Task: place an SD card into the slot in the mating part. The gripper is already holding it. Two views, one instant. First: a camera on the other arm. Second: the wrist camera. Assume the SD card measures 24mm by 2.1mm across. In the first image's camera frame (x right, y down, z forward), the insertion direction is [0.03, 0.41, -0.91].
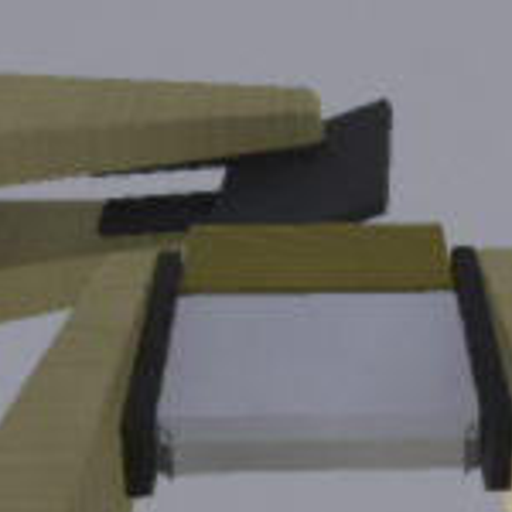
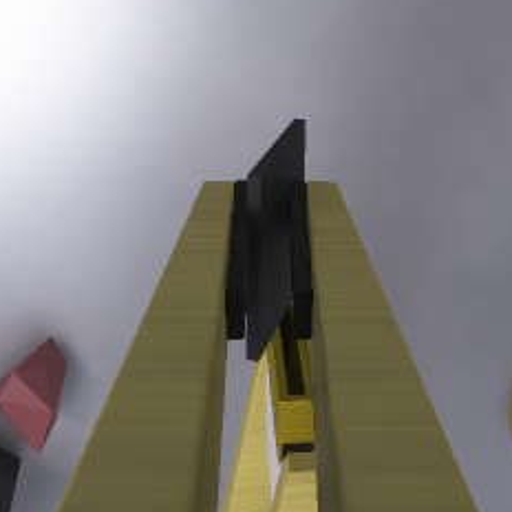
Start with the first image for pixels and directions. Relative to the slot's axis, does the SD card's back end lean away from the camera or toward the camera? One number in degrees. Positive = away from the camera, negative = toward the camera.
-1

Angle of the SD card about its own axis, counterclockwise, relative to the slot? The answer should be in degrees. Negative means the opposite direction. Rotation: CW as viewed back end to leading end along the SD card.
-22

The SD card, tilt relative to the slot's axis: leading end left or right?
left

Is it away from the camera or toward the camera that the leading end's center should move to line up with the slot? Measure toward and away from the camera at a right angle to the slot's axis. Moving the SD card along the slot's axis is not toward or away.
toward

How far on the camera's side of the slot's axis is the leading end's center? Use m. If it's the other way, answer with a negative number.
-0.0029

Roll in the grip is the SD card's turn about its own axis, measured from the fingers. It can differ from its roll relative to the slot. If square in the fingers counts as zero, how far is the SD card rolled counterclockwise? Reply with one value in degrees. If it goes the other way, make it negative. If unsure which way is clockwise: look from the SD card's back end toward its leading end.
-18

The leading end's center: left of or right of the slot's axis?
left

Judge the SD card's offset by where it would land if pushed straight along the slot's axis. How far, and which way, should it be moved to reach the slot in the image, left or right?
3.0 mm right
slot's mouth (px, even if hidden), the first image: (316, 249)
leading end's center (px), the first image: (290, 239)
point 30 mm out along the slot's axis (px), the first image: (315, 142)
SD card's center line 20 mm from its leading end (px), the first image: (303, 167)
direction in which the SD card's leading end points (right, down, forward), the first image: [-0.05, 0.42, -0.91]
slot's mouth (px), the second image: (290, 342)
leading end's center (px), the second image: (275, 319)
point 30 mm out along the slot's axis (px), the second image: (293, 195)
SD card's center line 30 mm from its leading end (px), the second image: (278, 156)
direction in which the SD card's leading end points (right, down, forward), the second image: [-0.02, 0.94, 0.35]
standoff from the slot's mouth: 0.0078 m
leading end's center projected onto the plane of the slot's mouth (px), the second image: (275, 355)
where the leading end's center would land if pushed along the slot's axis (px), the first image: (289, 271)
